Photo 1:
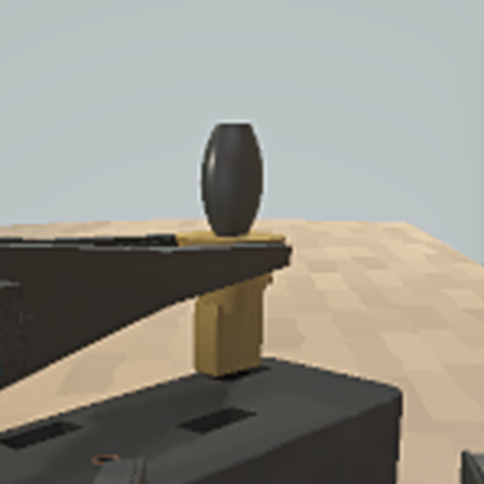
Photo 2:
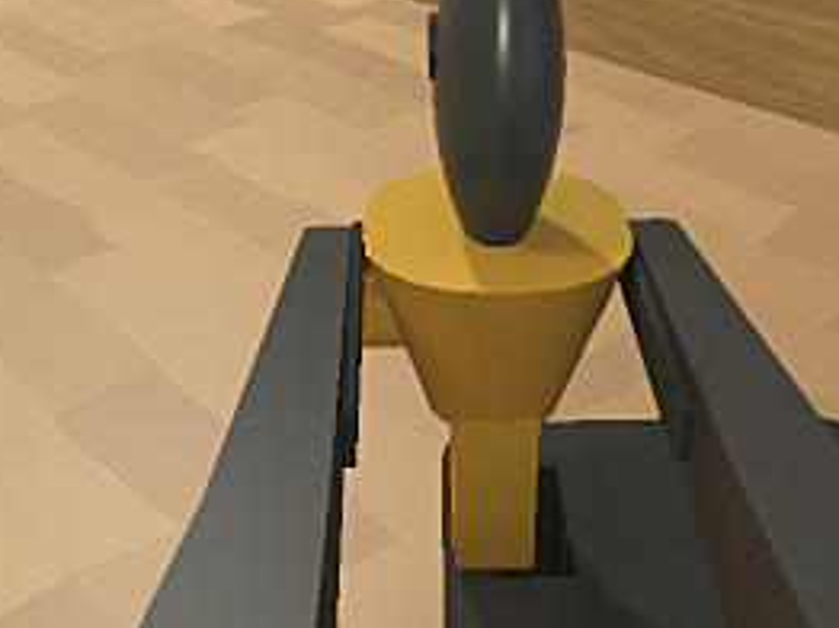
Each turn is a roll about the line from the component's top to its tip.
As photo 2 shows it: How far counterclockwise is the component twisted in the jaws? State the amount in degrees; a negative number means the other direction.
-0.4
